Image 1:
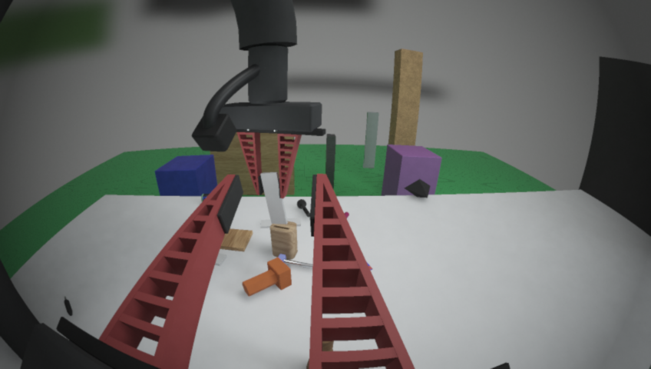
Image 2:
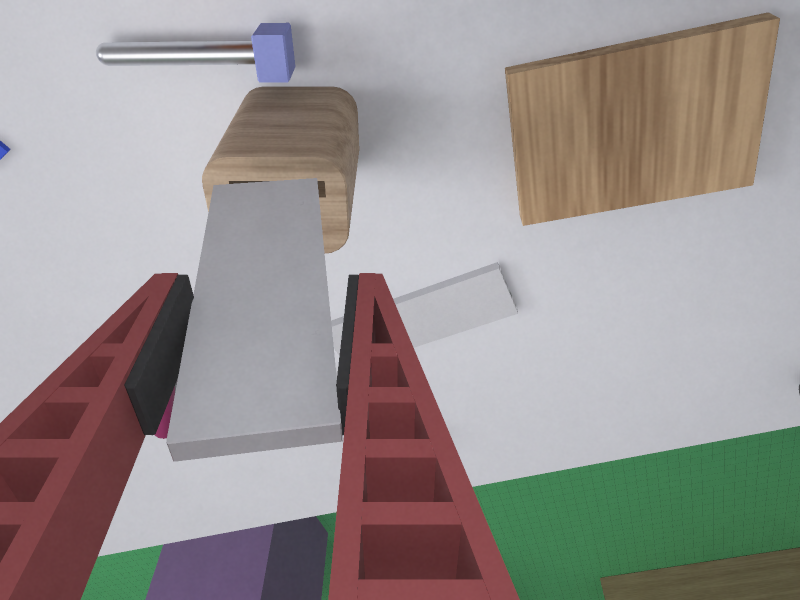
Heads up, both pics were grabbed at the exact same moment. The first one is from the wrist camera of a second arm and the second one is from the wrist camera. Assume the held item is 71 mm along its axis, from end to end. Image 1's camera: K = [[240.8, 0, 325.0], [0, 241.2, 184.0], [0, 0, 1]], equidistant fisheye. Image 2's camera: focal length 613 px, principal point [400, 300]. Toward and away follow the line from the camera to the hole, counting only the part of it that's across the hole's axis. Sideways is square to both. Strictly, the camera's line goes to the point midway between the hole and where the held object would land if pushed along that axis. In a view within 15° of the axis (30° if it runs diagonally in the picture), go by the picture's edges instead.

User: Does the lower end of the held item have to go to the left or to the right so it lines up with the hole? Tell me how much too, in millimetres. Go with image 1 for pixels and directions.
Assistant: right, 2.0 mm

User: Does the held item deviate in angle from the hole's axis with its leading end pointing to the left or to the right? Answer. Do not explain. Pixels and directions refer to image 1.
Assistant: right

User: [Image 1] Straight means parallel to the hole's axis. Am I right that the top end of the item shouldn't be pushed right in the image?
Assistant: No

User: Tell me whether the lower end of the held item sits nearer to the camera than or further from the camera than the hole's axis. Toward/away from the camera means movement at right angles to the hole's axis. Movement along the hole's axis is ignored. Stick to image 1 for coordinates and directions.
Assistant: nearer

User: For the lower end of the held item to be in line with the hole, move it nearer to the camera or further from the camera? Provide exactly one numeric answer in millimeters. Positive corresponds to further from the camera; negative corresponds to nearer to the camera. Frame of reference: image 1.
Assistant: 4.9

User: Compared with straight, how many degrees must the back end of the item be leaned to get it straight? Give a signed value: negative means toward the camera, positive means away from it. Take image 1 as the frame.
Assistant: -4°

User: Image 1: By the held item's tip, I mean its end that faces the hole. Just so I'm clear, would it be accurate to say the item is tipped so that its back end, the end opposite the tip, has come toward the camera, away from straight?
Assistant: No

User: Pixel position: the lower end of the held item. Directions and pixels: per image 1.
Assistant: [279, 223]

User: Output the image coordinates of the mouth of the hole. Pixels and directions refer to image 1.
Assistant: [281, 227]

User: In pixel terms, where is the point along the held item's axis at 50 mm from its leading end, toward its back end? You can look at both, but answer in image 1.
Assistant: [272, 188]

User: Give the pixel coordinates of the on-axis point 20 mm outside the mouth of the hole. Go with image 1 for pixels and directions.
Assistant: [280, 214]

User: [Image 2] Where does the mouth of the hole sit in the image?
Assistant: [277, 189]

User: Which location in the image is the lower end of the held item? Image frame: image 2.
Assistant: [267, 189]

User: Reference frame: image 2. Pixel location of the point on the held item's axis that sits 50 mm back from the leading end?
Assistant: [261, 337]

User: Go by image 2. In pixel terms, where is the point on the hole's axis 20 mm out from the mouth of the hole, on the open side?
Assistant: [263, 233]

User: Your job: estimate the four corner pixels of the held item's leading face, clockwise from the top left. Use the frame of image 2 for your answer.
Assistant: [213, 184], [317, 177], [318, 193], [217, 201]

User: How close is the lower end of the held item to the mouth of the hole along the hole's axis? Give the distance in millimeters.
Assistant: 9.9 mm

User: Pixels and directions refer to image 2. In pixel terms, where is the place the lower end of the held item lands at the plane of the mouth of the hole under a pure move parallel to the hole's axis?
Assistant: [274, 169]

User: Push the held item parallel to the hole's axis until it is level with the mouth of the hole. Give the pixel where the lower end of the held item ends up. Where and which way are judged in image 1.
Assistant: [280, 229]
